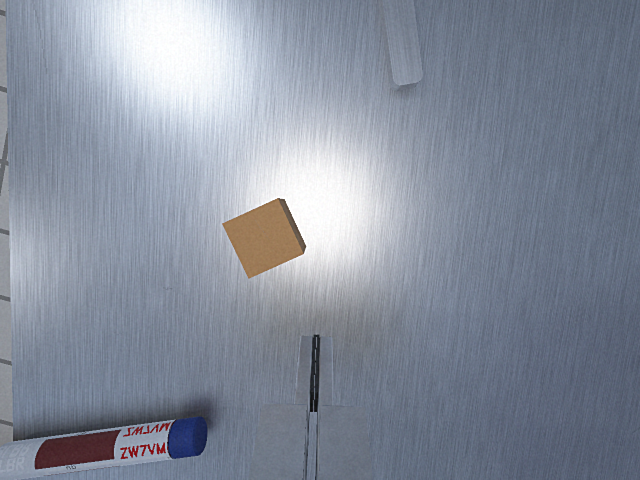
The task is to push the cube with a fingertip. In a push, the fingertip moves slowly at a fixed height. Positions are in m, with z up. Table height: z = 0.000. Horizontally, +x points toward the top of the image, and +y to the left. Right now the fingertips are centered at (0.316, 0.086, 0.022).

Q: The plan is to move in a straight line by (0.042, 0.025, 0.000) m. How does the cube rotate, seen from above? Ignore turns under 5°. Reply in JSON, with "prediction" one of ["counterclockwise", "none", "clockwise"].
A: {"prediction": "clockwise"}

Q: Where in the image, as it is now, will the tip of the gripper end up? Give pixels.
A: (261, 255)

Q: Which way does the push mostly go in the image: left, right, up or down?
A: up

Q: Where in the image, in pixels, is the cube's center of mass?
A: (268, 236)

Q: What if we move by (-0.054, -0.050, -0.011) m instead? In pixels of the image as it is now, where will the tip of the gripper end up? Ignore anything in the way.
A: (412, 434)
